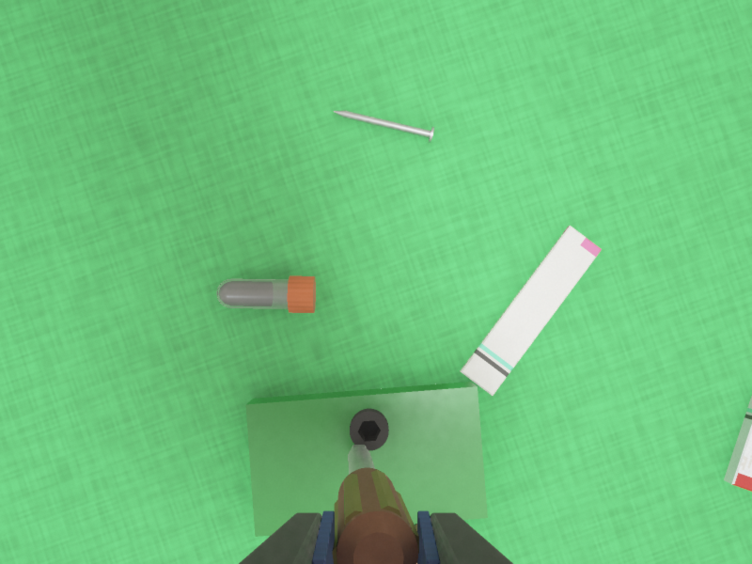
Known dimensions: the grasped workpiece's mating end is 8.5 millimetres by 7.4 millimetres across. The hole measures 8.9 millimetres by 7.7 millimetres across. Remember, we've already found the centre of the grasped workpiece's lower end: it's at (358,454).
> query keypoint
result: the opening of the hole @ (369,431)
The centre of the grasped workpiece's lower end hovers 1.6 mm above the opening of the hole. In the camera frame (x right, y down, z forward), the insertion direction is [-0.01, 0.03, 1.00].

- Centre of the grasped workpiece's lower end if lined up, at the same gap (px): (369,431)

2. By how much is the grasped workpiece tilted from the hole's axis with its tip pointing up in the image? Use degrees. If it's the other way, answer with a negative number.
-5

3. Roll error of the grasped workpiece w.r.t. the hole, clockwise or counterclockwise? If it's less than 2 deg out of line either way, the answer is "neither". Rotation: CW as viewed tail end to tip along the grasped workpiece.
Clockwise
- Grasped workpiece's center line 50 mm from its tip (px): (363,477)
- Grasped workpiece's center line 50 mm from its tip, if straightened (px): (356,493)

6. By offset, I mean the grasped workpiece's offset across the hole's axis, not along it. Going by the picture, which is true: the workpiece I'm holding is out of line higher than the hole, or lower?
lower

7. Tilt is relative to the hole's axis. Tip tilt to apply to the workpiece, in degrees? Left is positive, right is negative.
-2°

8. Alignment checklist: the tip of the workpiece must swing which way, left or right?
right
